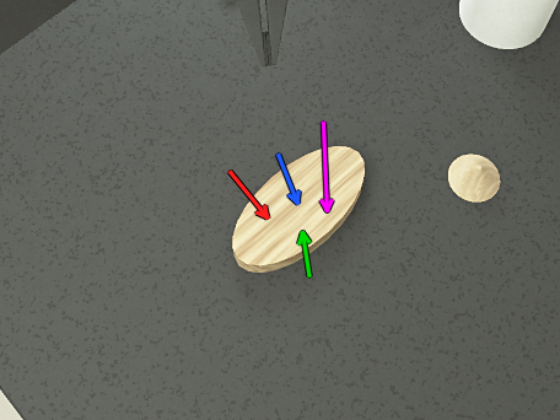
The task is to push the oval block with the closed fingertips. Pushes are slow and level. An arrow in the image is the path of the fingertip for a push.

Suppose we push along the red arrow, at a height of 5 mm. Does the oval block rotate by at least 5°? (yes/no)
yes
